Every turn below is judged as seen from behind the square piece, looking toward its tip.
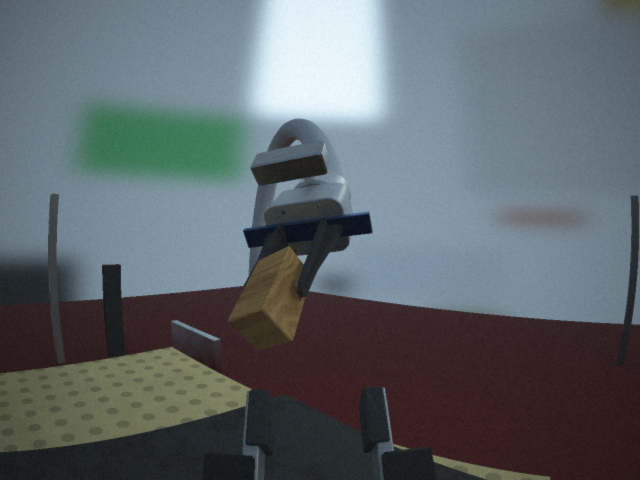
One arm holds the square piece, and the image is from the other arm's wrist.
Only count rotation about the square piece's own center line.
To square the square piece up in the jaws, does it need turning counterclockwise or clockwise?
Counterclockwise
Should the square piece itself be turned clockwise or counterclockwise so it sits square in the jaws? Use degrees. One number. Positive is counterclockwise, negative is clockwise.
19
